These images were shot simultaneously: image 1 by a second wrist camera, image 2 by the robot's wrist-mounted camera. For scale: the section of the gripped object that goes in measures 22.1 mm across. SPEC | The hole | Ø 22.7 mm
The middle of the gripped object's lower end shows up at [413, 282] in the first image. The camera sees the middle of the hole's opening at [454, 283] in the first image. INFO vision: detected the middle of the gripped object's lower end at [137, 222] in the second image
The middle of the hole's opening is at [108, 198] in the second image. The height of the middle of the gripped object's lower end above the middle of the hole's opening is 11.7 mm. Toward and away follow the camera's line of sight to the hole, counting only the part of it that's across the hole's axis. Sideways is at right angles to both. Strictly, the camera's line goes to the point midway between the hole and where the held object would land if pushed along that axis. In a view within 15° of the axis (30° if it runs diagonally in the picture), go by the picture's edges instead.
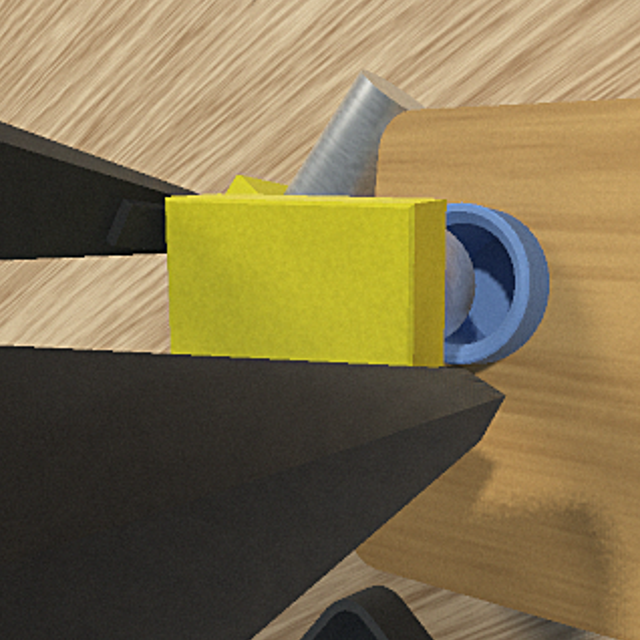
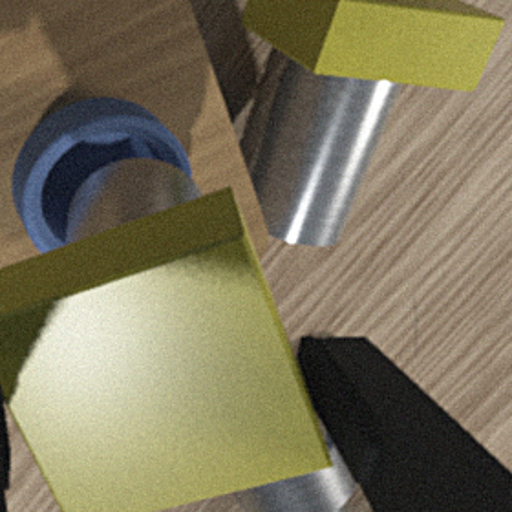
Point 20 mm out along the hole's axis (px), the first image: [395, 277]
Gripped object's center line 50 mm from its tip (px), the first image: [283, 336]
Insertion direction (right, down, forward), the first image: [0.54, 0.03, 0.84]
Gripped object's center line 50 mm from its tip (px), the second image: [149, 398]
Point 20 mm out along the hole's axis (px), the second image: [146, 253]
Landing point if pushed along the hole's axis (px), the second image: [115, 192]
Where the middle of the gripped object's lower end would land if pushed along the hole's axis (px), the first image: [447, 285]

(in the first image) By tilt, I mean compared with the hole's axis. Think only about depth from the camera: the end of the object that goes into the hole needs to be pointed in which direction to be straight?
Toward the camera

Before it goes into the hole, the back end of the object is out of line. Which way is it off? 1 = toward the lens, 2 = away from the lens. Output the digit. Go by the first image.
1

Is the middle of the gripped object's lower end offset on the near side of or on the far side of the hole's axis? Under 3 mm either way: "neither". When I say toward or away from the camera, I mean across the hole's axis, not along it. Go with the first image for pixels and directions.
neither

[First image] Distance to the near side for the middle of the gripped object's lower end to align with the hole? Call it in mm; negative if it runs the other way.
1.5

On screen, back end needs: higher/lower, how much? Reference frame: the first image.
Higher, 9°

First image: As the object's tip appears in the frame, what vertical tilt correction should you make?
Tip tilted down

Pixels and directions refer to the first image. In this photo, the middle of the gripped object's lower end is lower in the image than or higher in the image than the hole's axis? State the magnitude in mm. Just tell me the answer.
Lower, 0.6 mm
